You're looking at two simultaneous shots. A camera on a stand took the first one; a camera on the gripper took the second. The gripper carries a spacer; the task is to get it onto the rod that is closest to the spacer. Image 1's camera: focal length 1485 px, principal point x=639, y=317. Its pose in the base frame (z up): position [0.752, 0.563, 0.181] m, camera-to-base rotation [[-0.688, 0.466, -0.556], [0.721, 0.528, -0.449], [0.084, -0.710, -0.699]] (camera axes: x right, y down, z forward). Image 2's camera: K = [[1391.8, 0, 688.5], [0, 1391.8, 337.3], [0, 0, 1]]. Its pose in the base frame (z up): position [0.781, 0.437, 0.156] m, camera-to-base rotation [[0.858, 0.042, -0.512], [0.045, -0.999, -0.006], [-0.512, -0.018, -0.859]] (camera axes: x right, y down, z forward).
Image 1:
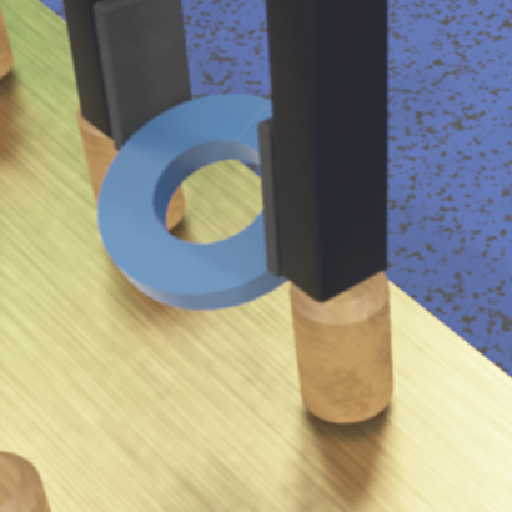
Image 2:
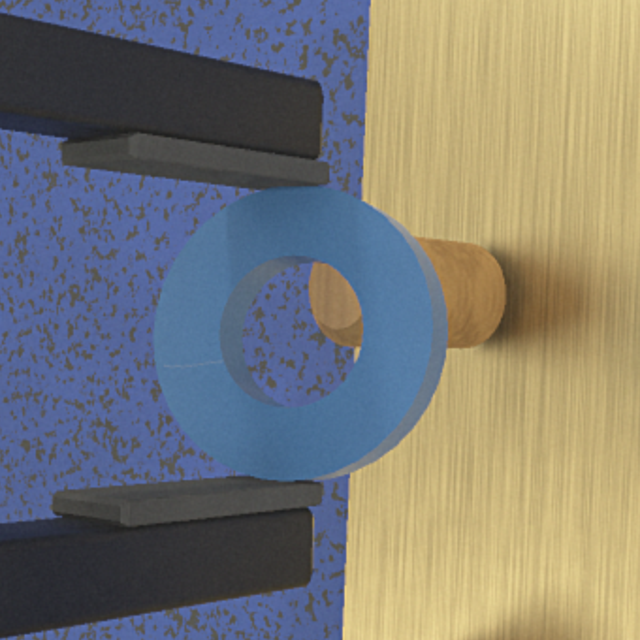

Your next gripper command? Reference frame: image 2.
Swing the spacer's back end 6° down in the image and 21° farther from the camera, pivoting on its leading end. Shift the spacer 5.3 mm up in the image and 12.6 mm farther from the camera. Then guide it straight on.
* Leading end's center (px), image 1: x=224, y=209
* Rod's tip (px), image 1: x=338, y=279
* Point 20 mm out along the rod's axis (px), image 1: x=329, y=164
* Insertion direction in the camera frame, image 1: [-0.08, 0.71, 0.70]
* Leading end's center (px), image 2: x=311, y=336
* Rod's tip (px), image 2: x=338, y=287
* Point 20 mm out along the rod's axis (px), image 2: x=195, y=277
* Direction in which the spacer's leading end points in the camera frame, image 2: [0.17, 0.10, 0.98]
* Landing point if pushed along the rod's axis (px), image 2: x=420, y=338
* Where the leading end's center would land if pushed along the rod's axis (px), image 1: x=237, y=301
